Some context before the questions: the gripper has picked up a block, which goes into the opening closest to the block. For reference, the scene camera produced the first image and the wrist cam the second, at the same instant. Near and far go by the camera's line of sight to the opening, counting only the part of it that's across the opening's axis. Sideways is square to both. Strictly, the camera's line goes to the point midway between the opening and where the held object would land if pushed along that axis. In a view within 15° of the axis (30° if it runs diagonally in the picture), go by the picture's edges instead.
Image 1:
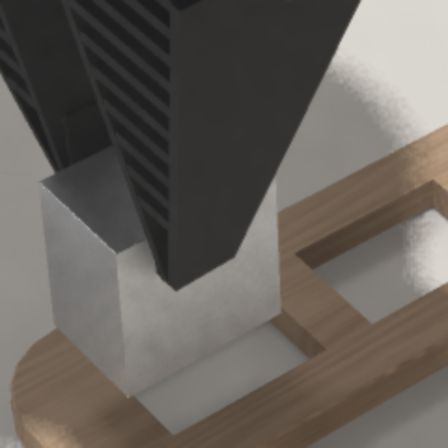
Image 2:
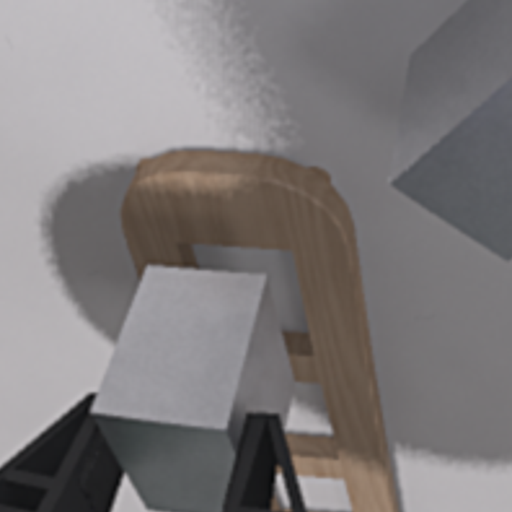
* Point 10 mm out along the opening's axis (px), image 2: [235, 347]
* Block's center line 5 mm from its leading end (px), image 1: [166, 294]
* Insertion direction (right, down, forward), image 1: [-0.04, 0.80, 0.60]
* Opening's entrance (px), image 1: [212, 354]
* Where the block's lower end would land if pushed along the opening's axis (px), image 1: [172, 376]
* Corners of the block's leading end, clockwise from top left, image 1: [53, 324], [205, 244], [281, 313], [128, 398]
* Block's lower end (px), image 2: [223, 327]
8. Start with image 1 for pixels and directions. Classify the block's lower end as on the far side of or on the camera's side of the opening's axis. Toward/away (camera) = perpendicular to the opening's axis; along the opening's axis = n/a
Camera's side
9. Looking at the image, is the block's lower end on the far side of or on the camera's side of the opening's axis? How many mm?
Camera's side, 3.9 mm
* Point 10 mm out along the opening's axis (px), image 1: [209, 305]
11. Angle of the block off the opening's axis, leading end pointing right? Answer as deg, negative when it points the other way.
0
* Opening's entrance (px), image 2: [247, 303]
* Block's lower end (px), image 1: [168, 319]
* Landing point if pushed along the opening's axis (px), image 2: [239, 274]
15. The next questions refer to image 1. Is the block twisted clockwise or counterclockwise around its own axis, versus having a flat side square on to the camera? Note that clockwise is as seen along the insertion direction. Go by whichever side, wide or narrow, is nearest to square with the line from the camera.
Counterclockwise
